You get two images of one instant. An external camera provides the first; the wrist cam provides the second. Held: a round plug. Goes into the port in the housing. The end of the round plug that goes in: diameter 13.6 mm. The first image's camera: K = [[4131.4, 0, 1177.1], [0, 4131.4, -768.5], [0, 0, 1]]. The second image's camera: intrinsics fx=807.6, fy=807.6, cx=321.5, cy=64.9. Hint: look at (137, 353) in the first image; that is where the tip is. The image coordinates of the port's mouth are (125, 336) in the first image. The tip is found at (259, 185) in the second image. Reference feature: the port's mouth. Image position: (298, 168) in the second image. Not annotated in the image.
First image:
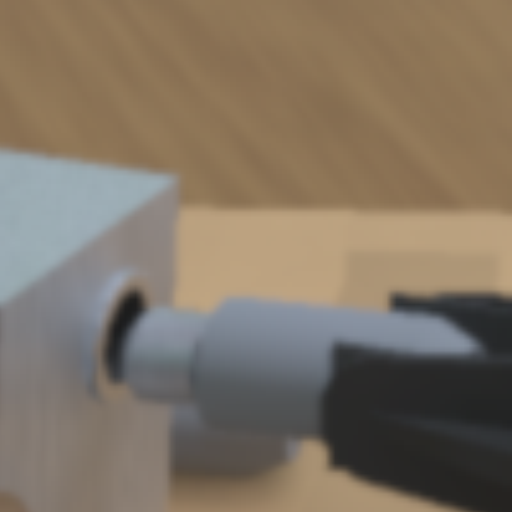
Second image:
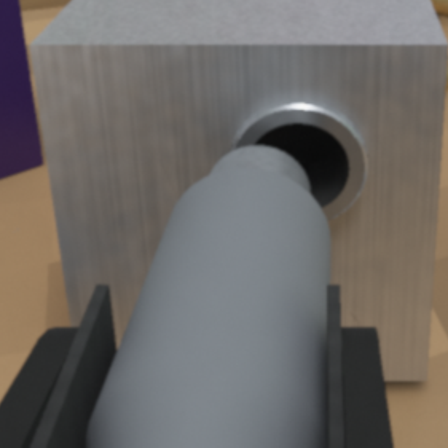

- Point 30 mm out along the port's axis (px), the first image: (311, 366)
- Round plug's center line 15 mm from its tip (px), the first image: (230, 363)
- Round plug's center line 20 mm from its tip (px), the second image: (243, 271)
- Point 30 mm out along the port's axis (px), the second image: (290, 312)
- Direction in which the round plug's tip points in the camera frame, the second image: [0.02, -0.33, 0.95]
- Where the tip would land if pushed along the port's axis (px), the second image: (262, 168)
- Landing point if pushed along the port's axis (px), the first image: (109, 348)
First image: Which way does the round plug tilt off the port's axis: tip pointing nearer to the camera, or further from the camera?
Further
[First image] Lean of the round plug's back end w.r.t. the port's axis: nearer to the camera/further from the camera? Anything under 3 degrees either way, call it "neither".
neither
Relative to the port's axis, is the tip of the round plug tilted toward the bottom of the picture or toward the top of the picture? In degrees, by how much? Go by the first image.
3 degrees down
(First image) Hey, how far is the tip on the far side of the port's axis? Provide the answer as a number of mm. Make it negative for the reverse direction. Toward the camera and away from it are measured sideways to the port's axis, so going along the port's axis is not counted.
-5
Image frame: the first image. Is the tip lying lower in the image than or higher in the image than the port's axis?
Lower
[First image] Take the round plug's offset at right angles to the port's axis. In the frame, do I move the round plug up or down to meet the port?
up
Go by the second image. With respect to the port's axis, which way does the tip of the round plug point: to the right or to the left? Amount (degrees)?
1 degree right
